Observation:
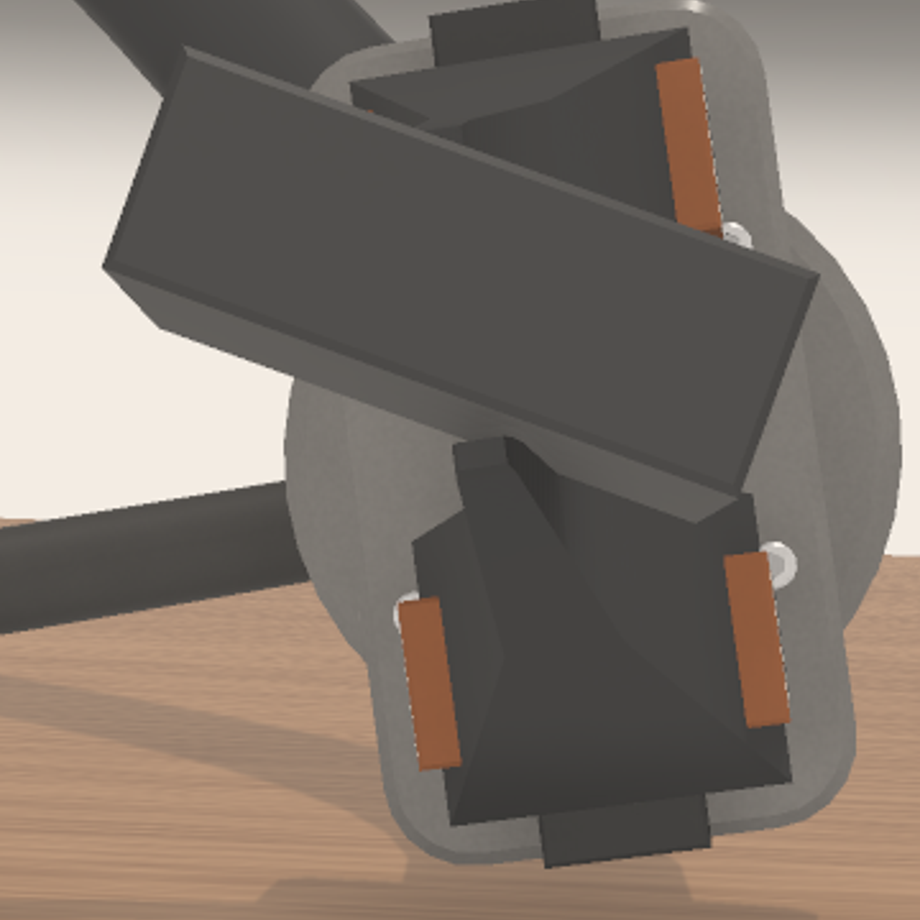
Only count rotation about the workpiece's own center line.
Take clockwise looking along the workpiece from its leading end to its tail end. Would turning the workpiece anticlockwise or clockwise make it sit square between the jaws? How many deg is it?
27.9° anticlockwise
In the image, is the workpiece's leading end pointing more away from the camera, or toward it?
Toward
